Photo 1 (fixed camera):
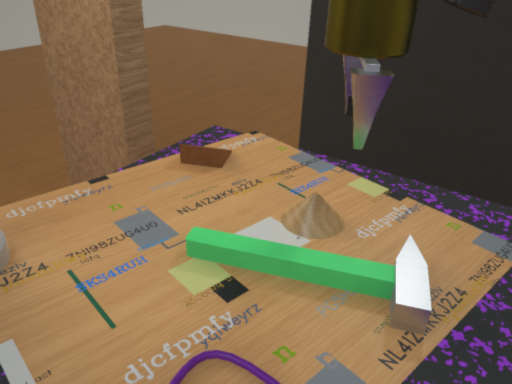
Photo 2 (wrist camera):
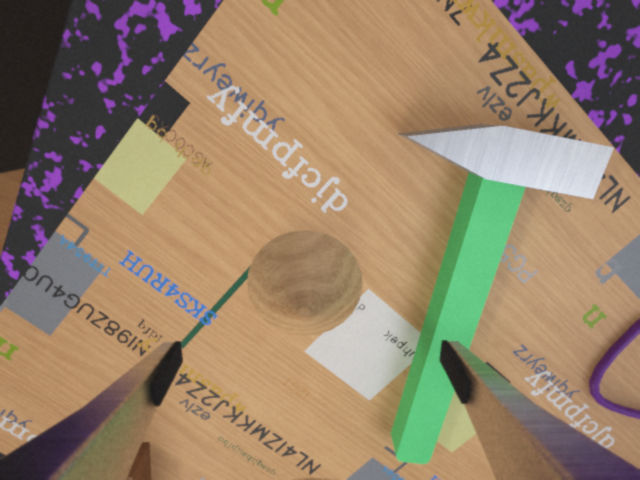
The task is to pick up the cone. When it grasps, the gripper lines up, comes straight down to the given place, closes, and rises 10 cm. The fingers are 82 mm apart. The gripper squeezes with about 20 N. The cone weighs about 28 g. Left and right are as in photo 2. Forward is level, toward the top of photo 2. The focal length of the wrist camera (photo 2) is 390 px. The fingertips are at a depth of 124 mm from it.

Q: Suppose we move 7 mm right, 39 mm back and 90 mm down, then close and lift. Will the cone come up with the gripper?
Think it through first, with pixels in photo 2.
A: Open fingertips: (252, 317) and (396, 317)
Their height above the table: 18 mm
Way in: clear.
The fingers overlap it by 10 mm from their tips.
They meet a corner or a slope.
That's too steep for friction to hold.
Answer: No

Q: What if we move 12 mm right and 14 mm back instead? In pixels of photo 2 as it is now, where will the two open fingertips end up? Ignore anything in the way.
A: (223, 387) and (471, 385)
